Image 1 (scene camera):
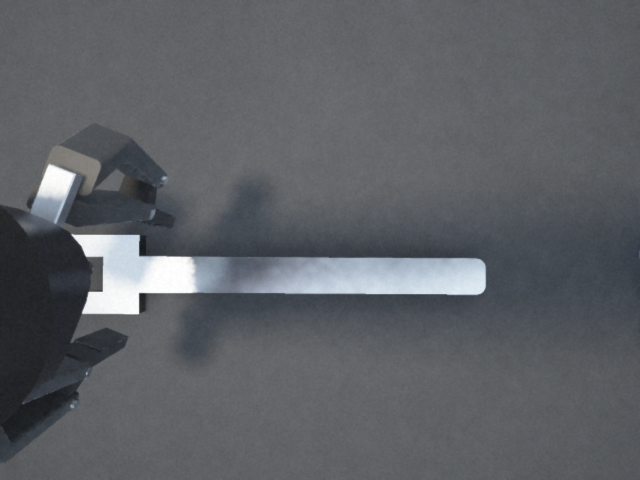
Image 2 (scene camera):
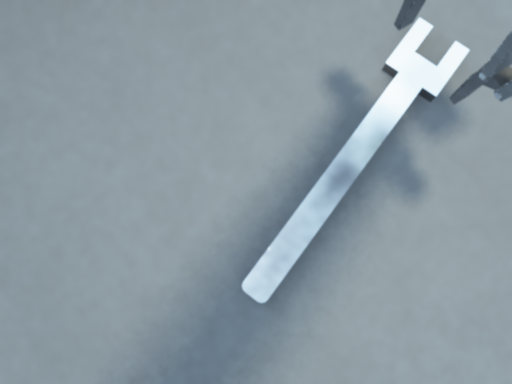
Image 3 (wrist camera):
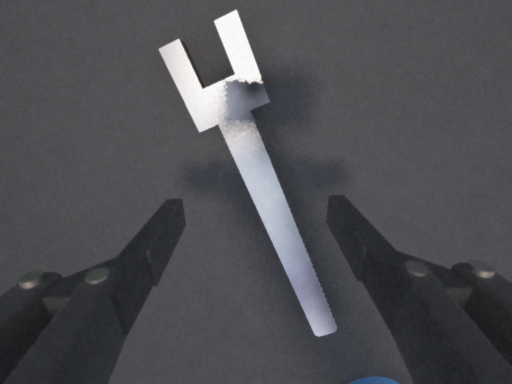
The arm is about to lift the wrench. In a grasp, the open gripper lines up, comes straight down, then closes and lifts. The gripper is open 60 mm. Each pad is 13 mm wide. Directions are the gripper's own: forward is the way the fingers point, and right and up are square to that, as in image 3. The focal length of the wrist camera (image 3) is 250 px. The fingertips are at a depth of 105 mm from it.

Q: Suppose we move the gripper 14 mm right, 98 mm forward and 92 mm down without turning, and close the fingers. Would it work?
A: No.
